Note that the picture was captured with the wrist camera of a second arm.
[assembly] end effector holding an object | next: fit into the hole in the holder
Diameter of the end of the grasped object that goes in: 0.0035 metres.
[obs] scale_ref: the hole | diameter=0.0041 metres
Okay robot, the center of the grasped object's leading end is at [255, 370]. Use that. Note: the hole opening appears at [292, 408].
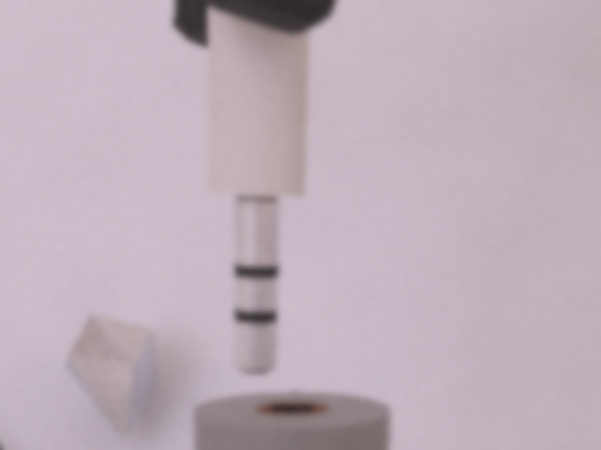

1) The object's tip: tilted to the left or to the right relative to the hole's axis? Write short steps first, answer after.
Tip at [255, 370]
20 mm back along its center line: [258, 108]
If it were straight, that would be at [249, 109]
The difference has a component of 9.3 px to the right
At about 13.41 px/mm, that's 9.3 / 13.41 = 0.7 mm
Its rear end leans asin(0.7 / 20) = 2° that way, so its tip points to the left
Answer: left

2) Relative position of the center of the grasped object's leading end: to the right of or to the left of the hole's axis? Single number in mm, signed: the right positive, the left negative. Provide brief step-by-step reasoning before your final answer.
Tip at [255, 370], hole at [292, 408]
Gap along the axis ≈ 2.8 mm
Pushed straight in, it lands at [255, 404]
Its miss has a component of 36.6 px to the left
Scale that way ≈ 12.38 px/mm
Offset = 36.6 / 12.38 = 3.0 mm
Answer: -3.0

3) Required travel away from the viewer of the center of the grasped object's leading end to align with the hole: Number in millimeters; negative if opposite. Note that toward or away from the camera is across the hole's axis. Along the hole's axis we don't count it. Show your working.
Tip at [255, 370], hole at [292, 408]
Gap along the axis ≈ 2.8 mm
Pushed straight in, it lands at [255, 404]
Its miss has a component of 4.8 px away from the viewer
Scale that way ≈ 2.31 px/mm
Offset = 4.8 / 2.31 = 2.1 mm
Answer: -2.1

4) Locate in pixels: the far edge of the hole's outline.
[291, 403]

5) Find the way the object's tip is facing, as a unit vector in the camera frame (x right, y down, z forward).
[-0.05, 0.94, 0.35]

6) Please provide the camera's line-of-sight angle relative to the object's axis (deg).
75°

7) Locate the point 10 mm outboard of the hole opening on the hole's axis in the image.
[291, 281]
